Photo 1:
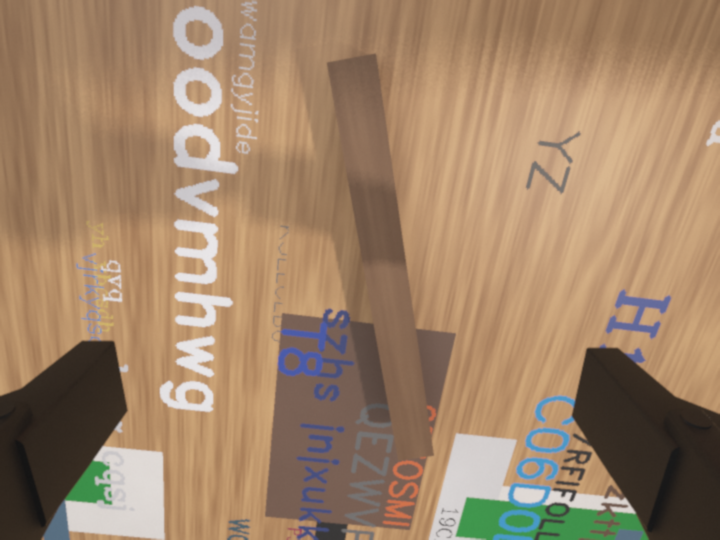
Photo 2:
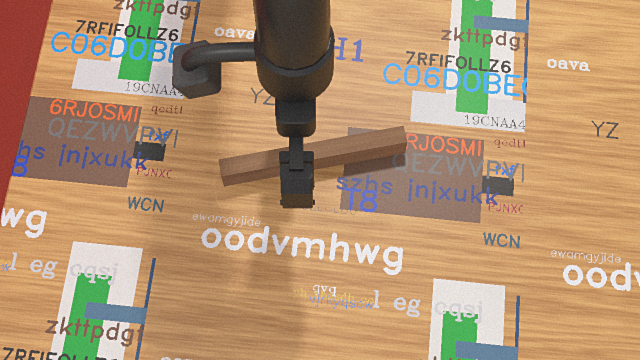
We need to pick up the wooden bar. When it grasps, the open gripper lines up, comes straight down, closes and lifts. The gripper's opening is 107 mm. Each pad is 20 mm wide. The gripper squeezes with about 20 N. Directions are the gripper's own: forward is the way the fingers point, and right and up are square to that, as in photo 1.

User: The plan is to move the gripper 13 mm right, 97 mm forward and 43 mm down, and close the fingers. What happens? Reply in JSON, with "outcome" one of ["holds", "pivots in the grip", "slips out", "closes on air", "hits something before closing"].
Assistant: {"outcome": "holds"}

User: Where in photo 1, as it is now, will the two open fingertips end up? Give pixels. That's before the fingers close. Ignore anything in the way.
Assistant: [263, 335] and [497, 338]

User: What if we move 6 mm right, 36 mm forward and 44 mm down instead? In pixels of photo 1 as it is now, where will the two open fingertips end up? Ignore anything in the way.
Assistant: [209, 425] and [526, 429]

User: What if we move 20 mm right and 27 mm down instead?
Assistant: [218, 469] and [636, 474]

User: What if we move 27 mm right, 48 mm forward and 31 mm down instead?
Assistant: [275, 376] and [579, 380]

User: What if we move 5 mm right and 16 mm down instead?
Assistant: [150, 433] and [584, 438]

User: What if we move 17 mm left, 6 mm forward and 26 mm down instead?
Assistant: [82, 446] and [485, 451]

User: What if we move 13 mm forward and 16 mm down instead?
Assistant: [152, 400] and [547, 405]
